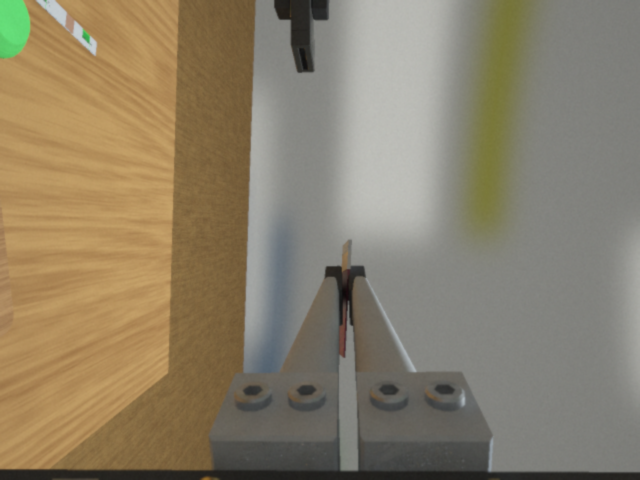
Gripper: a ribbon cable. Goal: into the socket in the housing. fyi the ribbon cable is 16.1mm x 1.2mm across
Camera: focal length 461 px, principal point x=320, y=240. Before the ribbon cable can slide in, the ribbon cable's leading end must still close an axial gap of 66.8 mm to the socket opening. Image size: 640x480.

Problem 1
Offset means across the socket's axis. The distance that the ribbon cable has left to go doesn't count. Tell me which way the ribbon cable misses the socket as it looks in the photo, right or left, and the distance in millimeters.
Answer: Right, 14.5 millimeters

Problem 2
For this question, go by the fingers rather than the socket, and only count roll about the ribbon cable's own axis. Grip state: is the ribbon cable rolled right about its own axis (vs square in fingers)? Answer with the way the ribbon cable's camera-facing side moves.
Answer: Yes

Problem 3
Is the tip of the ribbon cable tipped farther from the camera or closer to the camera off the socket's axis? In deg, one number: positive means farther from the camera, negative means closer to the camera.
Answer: 4

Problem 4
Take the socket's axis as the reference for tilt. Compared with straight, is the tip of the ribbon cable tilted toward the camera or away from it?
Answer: The tip is tilted 4° away from the camera.

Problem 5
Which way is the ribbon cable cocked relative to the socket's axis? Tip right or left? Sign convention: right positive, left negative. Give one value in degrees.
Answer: 4

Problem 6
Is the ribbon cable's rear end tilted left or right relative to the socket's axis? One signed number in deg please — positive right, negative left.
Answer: -4
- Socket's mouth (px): x=303, y=59
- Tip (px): x=347, y=242
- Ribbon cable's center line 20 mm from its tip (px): x=344, y=299
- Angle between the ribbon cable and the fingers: 68°
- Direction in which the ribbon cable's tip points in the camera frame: [0.06, -0.99, 0.15]
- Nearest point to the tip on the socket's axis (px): x=306, y=243
